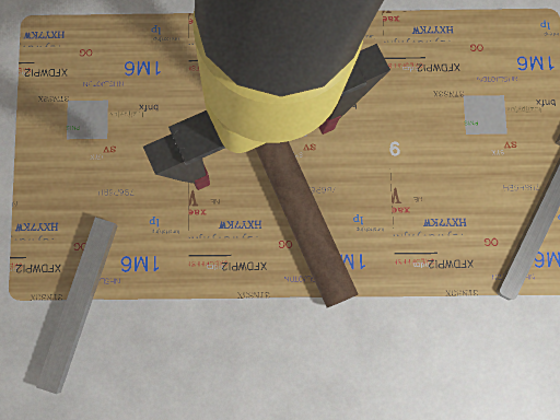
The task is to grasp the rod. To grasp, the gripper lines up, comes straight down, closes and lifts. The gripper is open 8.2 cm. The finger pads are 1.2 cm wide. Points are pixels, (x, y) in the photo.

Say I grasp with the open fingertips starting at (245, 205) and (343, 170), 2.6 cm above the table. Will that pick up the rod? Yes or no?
No
